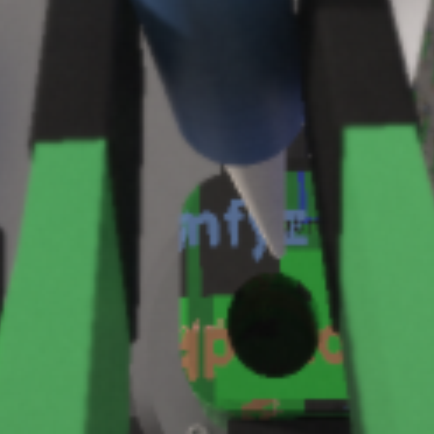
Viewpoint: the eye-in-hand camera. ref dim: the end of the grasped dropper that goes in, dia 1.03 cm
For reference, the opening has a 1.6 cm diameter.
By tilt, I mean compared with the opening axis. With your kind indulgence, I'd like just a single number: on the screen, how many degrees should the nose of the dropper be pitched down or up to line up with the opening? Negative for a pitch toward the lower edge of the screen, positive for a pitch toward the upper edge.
+7°
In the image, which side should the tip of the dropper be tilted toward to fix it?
Left
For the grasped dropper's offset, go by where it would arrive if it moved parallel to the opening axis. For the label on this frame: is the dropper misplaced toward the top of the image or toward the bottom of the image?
Top
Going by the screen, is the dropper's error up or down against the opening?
The error is up on the screen.
